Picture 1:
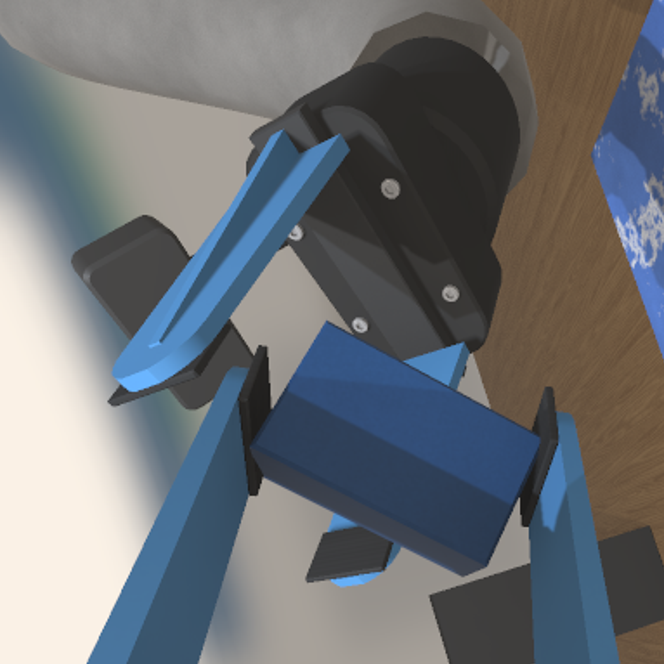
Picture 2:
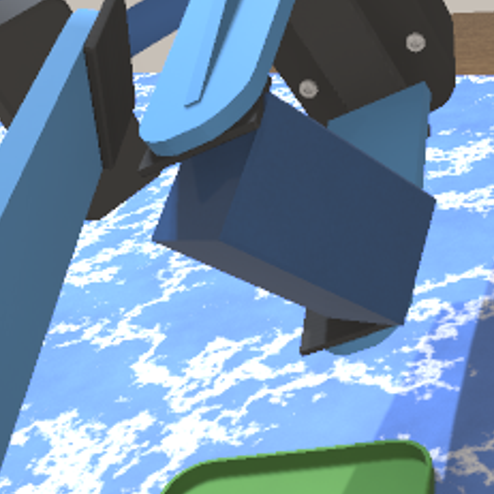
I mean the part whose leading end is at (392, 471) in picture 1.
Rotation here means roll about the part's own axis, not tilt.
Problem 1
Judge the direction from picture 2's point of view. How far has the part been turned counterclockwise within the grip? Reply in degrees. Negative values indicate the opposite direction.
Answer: 20.0
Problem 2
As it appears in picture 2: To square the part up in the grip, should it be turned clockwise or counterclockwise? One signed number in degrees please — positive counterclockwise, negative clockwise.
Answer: -20.0
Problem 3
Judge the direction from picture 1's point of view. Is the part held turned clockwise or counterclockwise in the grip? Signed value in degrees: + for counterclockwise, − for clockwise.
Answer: -20.0
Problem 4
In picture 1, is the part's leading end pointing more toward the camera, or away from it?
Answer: away
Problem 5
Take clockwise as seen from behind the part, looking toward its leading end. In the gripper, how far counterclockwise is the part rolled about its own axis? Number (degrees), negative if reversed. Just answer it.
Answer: -20.0
